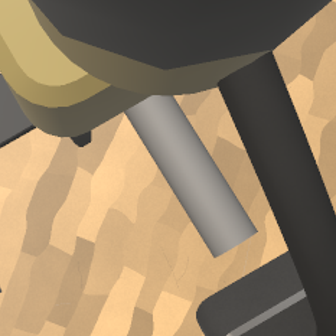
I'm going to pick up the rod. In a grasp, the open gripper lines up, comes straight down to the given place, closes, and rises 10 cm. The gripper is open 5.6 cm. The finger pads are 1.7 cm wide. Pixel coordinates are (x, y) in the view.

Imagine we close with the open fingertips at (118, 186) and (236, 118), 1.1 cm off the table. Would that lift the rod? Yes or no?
Yes
